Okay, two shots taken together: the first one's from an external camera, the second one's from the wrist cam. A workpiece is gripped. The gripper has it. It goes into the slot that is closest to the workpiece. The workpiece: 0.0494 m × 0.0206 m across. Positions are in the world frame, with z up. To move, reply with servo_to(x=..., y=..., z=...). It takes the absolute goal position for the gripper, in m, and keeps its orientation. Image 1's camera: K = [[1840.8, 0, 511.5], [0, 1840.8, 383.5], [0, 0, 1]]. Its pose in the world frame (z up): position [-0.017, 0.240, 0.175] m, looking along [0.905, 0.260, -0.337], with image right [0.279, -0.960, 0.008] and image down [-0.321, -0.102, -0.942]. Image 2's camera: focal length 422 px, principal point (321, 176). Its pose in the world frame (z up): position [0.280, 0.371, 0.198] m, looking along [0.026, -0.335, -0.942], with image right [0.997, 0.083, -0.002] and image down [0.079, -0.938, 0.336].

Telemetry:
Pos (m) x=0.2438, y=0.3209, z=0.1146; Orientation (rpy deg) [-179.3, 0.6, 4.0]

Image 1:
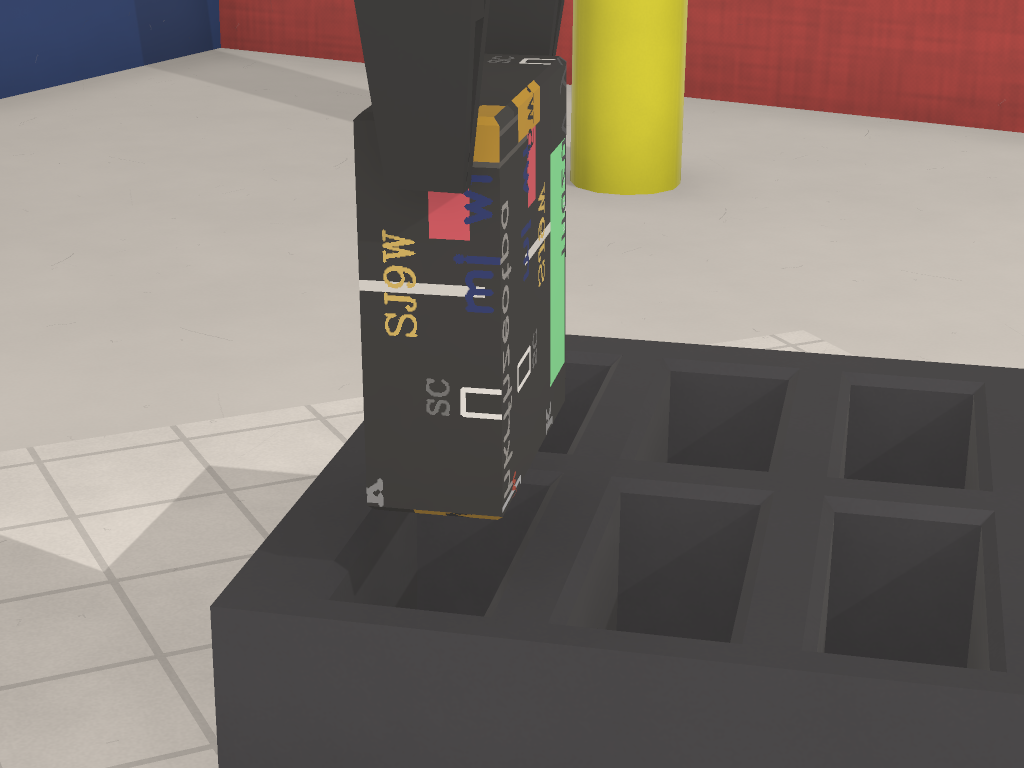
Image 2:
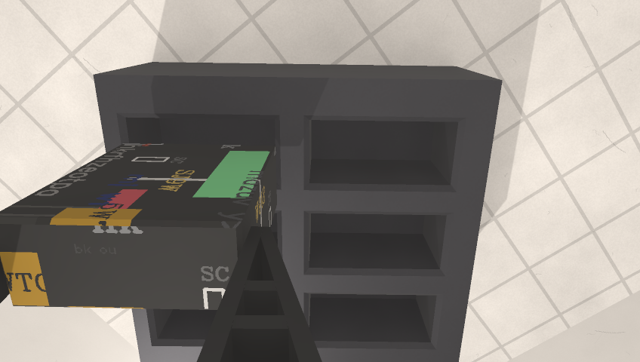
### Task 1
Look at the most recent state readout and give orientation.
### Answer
[-179.3, 0.6, 4.0]
